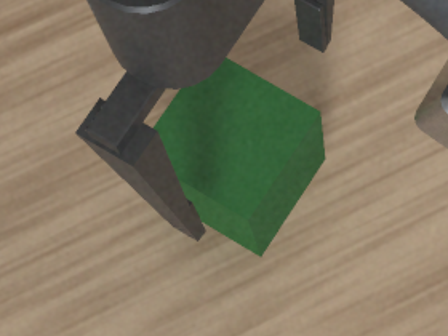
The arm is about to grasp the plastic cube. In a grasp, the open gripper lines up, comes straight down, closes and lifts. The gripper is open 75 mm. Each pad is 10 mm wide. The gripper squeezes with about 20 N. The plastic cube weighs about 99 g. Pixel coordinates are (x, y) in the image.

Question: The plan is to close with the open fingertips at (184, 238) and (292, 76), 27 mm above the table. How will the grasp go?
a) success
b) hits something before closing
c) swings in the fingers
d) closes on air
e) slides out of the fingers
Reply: a
